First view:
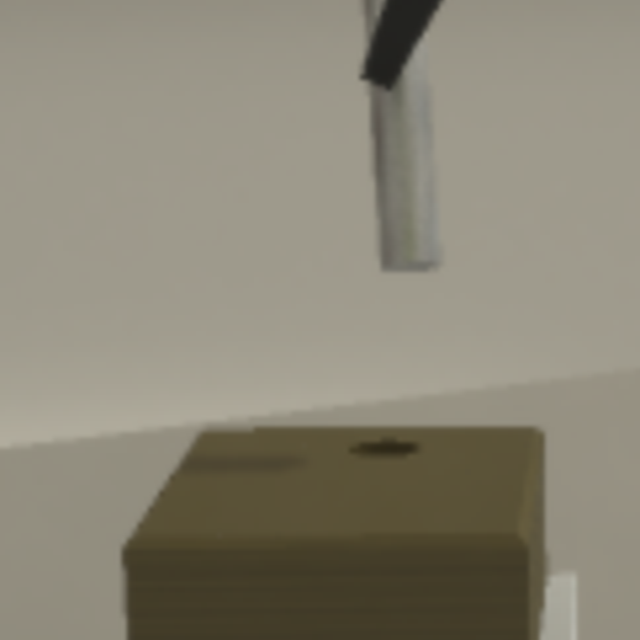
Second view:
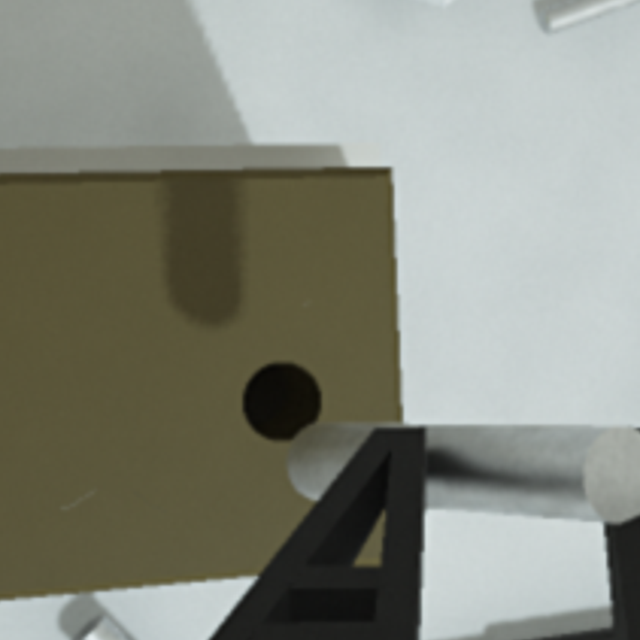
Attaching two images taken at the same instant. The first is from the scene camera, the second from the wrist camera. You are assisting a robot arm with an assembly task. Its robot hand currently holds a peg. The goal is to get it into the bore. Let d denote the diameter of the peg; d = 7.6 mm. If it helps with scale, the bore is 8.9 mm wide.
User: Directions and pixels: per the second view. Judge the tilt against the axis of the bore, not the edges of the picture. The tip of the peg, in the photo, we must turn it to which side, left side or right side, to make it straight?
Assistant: right

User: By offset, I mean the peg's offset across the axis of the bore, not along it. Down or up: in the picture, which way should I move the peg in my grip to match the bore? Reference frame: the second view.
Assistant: up

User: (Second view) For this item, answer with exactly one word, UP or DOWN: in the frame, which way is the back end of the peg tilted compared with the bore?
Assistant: UP

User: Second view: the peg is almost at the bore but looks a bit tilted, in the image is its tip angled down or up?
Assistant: its tip is angled down.
